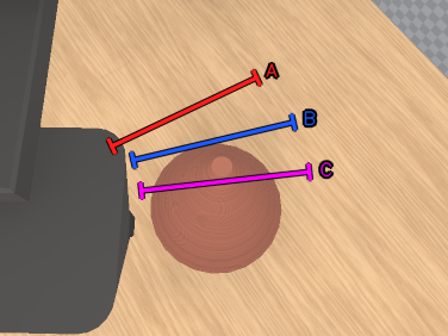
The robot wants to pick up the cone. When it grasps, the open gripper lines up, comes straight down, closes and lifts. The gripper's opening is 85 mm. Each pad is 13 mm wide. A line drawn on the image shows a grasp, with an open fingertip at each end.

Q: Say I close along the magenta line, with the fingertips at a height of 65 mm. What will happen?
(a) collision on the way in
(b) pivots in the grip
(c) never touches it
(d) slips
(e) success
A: e
